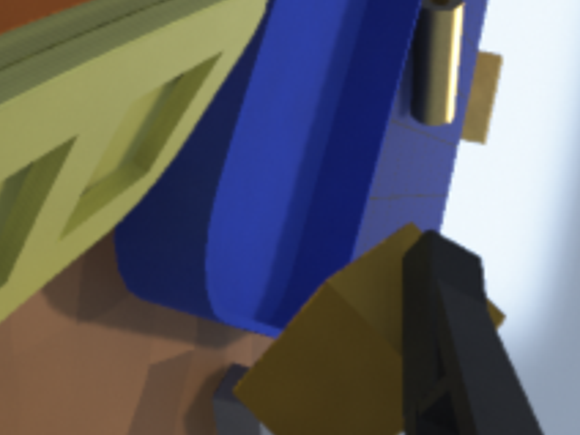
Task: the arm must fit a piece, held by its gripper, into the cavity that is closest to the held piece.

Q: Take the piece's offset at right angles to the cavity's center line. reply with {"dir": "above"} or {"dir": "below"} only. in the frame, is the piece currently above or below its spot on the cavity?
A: {"dir": "below"}
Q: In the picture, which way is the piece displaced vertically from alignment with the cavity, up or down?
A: Down
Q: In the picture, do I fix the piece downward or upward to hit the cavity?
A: Fix it upward in the picture.
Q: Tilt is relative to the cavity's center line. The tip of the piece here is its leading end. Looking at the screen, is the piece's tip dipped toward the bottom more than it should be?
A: No
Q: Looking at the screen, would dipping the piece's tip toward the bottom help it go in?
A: Yes
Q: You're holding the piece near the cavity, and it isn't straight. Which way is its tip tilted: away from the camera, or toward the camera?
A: away
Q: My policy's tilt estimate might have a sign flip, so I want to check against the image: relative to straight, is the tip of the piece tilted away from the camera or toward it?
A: The tip is tilted away from the camera.
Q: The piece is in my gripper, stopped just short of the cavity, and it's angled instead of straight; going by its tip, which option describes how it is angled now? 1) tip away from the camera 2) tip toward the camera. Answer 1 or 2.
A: 1
